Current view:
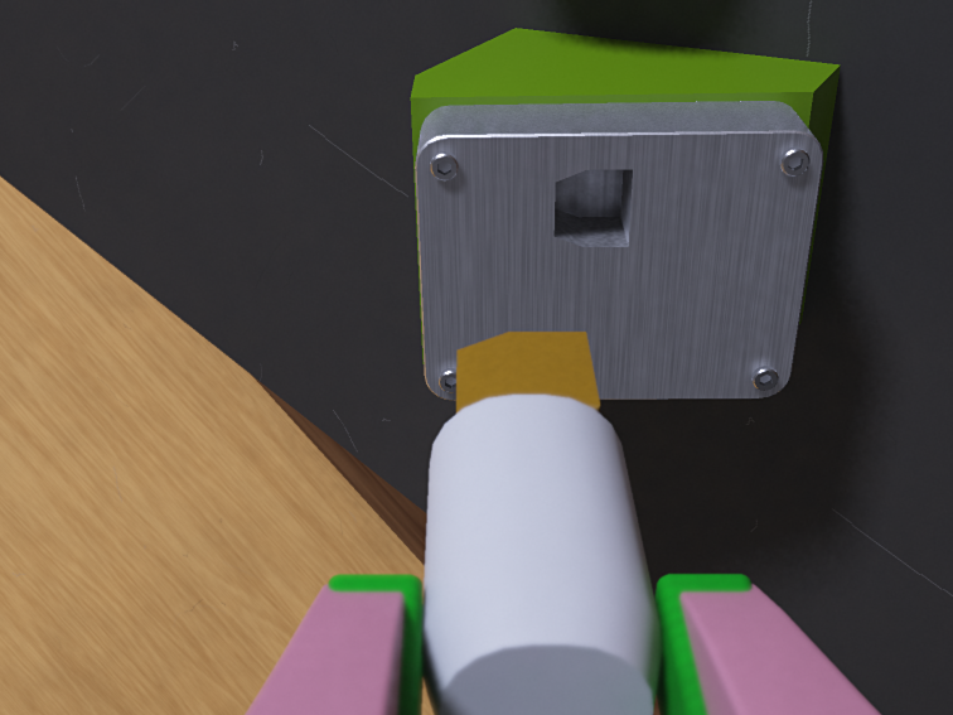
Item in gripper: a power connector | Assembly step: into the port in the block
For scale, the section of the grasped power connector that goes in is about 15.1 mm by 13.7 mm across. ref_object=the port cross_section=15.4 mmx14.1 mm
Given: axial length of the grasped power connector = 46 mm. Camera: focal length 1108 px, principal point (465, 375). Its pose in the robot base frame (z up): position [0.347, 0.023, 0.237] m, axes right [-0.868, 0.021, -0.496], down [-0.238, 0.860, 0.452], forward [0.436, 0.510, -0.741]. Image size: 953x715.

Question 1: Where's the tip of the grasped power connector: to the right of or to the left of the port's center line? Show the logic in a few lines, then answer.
Leading end at (519, 390), port at (592, 209)
Gap along the axis ≈ 90.2 mm
Pushed straight in, it lands at (508, 128)
Its miss has a component of 72.7 px to the left
Scale that way ≈ 5.49 px/mm
Offset = 72.7 / 5.49 = 13.2 mm
Answer: left

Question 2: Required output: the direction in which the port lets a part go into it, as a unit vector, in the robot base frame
[0.48, 0.00, -0.88]

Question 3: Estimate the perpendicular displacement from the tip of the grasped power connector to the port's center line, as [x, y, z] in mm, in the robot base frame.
[-13.7, 15.7, -7.5]

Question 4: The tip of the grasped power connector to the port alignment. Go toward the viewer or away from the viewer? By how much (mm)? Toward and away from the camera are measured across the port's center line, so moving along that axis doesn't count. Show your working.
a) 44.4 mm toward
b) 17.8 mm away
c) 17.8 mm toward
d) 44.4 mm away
Leading end at (519, 390), port at (592, 209)
Gap along the axis ≈ 90.2 mm
Pushed straight in, it lands at (508, 128)
Its miss has a component of 92.3 px toward the viewer
Scale that way ≈ 5.19 px/mm
Offset = 92.3 / 5.19 = 17.8 mm
Answer: b

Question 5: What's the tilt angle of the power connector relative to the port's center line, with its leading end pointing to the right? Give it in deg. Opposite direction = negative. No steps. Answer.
-1

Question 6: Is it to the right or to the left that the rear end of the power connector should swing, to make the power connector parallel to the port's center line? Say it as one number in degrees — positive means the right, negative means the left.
-1

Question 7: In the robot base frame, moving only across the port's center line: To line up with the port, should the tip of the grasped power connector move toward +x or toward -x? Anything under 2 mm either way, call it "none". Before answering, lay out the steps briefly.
Move to the right ≈ 13.2 mm, along [-0.87, -0.14, -0.47]
Move away from the viewer ≈ 17.8 mm, along [-0.13, 0.99, -0.07]
x: 13.2 × -0.87 + 17.8 × -0.13 = -13.8 mm
Answer: -x

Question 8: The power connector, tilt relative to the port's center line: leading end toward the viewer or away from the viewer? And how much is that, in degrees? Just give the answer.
toward, 1°

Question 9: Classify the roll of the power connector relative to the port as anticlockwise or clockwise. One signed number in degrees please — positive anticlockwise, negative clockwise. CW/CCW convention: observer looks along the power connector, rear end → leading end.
-1

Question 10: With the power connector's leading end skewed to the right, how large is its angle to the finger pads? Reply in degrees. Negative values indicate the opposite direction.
0

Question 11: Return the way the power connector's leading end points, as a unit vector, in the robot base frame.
[0.50, -0.01, -0.87]
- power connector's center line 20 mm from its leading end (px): (528, 503)
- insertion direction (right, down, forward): [0.02, -0.51, 0.86]
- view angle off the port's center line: 23°
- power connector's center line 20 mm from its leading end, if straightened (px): (524, 501)
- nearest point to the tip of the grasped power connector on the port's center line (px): (653, 504)
